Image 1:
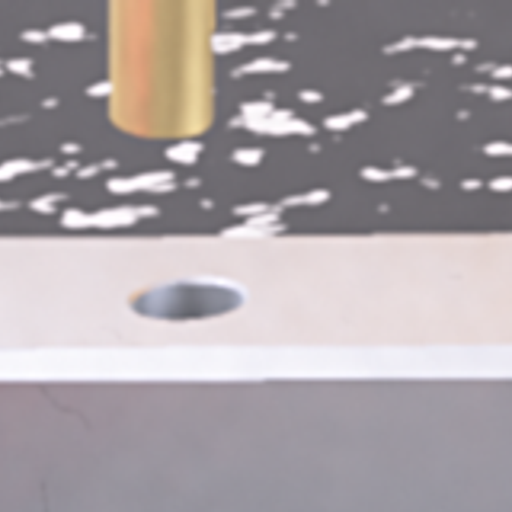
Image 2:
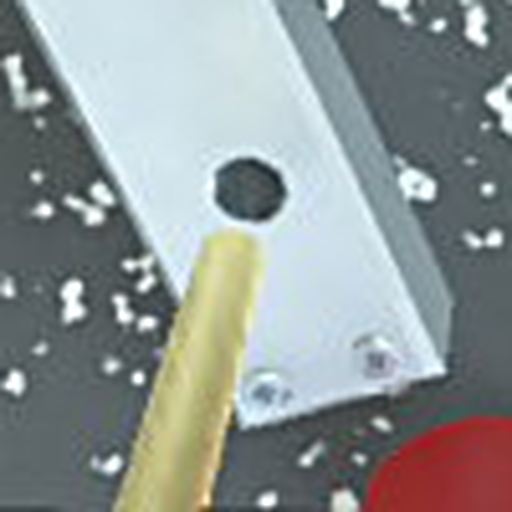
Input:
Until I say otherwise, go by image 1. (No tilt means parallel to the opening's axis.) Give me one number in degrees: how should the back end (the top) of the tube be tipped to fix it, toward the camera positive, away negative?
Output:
-7°
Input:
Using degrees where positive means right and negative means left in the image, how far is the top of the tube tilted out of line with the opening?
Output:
6°
